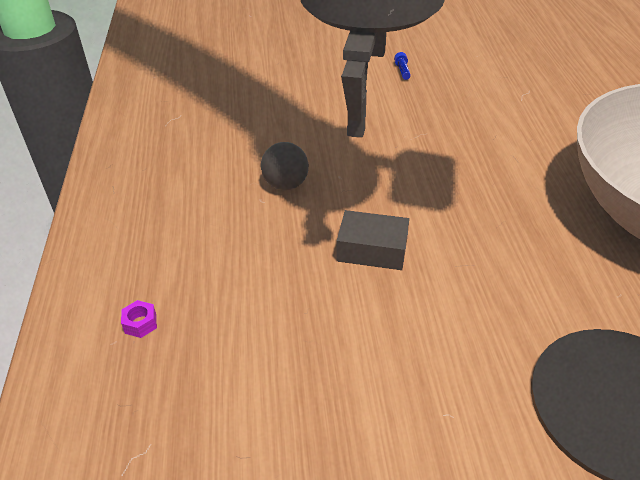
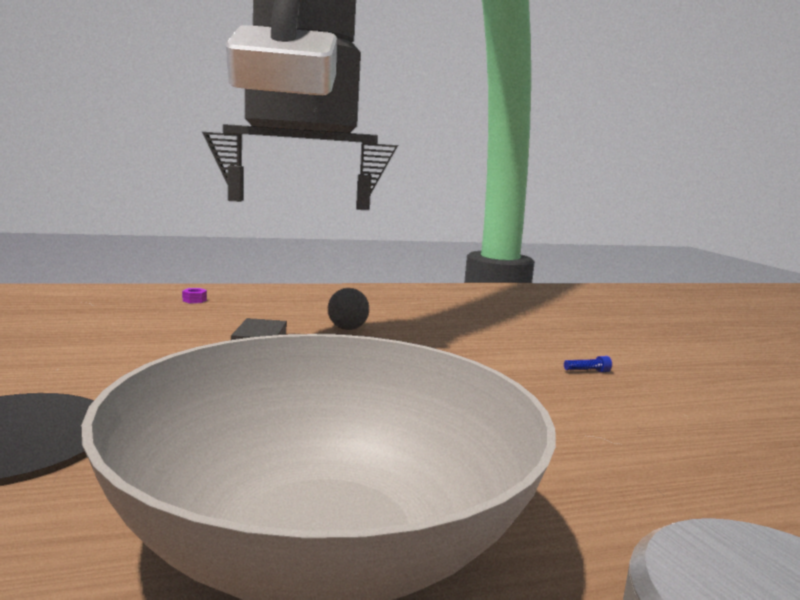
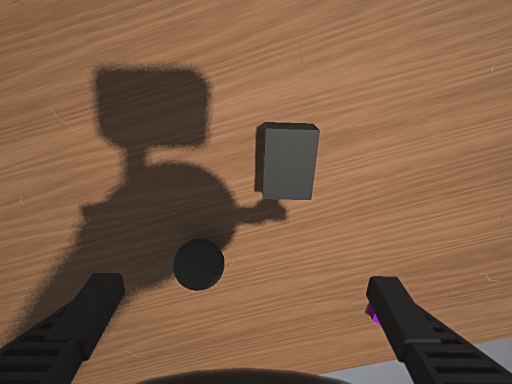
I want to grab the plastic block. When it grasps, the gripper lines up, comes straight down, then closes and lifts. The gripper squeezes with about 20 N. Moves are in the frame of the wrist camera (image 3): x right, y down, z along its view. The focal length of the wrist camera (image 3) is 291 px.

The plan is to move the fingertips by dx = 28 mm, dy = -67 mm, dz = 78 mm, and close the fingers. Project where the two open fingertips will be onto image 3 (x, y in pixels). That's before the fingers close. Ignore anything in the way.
[229, 130] and [363, 133]

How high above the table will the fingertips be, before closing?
11 mm

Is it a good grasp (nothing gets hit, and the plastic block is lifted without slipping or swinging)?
Yes.
